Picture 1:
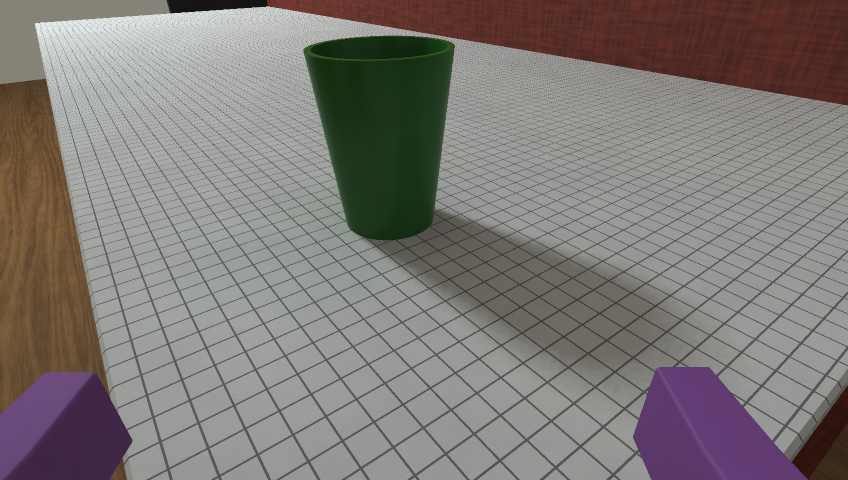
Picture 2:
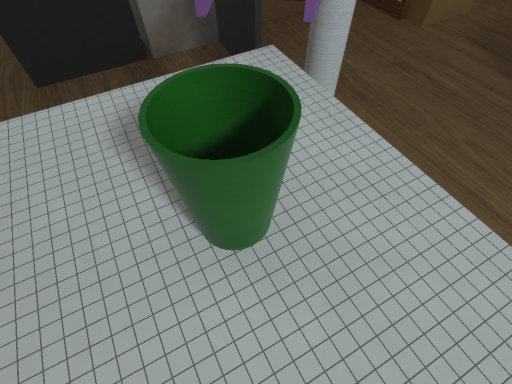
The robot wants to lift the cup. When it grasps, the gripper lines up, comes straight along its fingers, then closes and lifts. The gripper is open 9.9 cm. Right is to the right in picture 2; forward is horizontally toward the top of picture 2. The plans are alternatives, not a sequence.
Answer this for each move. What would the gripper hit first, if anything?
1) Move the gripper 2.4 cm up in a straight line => Nothing
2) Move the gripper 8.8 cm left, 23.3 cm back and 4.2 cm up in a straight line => The cup
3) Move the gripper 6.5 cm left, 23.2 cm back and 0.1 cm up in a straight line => The cup
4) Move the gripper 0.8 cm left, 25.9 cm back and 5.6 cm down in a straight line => The table
